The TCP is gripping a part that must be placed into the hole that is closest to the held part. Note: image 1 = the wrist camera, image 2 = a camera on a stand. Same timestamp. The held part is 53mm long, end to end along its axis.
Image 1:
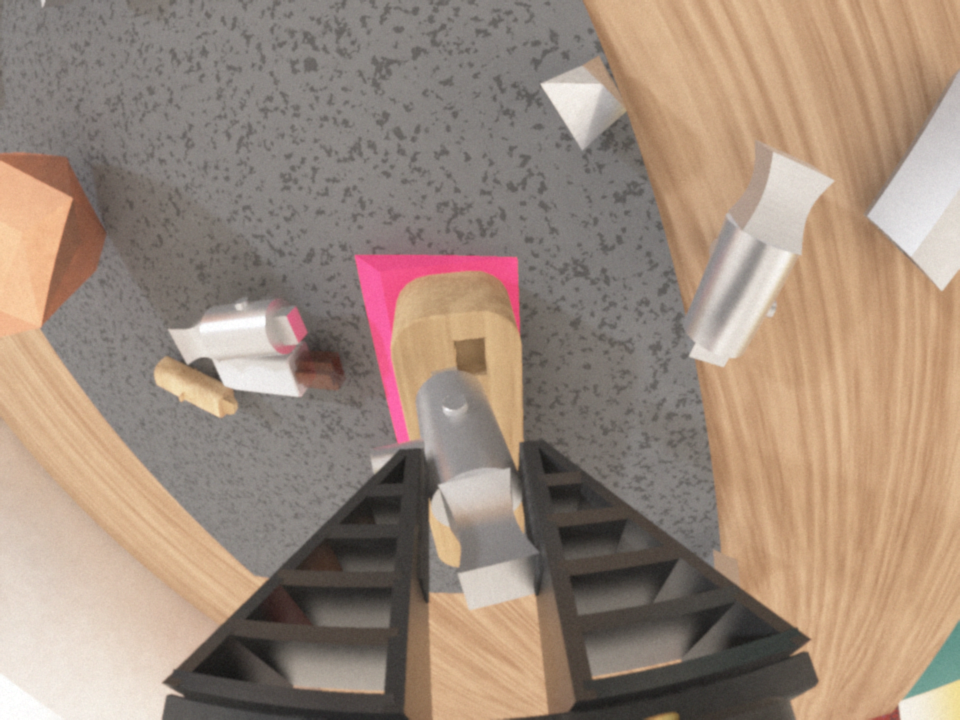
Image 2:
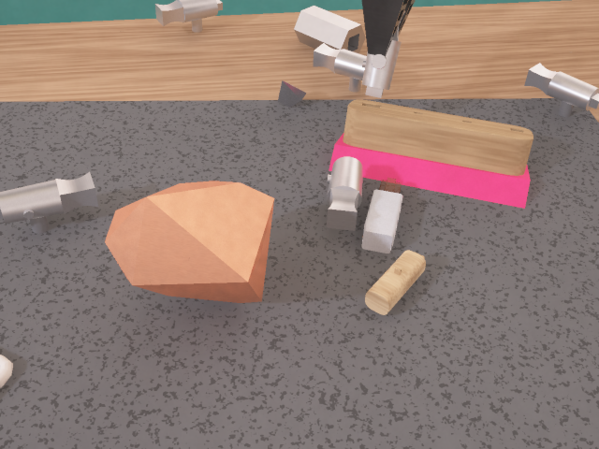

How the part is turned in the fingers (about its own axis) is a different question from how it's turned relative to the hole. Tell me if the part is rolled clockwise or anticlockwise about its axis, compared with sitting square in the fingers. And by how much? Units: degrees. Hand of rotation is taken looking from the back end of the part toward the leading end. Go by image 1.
Anticlockwise, 4°
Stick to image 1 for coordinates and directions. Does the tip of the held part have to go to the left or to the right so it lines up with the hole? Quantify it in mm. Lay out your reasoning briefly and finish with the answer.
Leading end at (446, 384), hole at (471, 359)
Gap along the axis ≈ 7.2 mm
Pushed straight in, it lands at (445, 366)
Its miss has a component of 25.9 px to the left
Scale that way ≈ 4.01 px/mm
Offset = 25.9 / 4.01 = 6.5 mm
Answer: Right, 6.5 mm
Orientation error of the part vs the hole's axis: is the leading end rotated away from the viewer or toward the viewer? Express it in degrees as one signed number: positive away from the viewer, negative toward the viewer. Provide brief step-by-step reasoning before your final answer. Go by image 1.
If it were straight, the part would be seen about 38° from end-on
It's seen about 41° from end-on
Its back end leans 41 - 38 = 3° away from the viewer, so its leading end points toward the viewer
Answer: -3
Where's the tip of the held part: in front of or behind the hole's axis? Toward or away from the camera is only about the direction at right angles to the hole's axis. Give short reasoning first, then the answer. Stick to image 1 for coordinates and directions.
Image 1: leading end at (446, 384), hole at (471, 359)
Image 2: leading end at (373, 96), hole at (371, 105)
Let g be the gap along the axis, d the offset away from image 1's camera, and s the offset to the right in image 1
s ≈ -6.5 mm
In image 1 it looks 5.2 mm out along the axis: 0.58 g + 0.81 d + 0.04 s = 5.2
In image 2 it looks 5.6 mm out along the axis: 0.98 g - 0.03 d + 0.22 s = 5.6
Solving: g = 7.2 mm, d = 1.6 mm
Answer: Behind
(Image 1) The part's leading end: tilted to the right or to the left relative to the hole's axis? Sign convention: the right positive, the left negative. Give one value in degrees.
-8
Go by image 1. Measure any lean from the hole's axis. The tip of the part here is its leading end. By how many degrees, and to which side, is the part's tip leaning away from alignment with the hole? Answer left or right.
8 degrees, left
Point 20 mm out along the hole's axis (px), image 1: (477, 412)
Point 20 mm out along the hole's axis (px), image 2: (376, 73)
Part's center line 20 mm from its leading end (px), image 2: (380, 63)
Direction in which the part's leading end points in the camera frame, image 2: [-0.19, 0.94, 0.27]
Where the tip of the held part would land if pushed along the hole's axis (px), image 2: (371, 107)
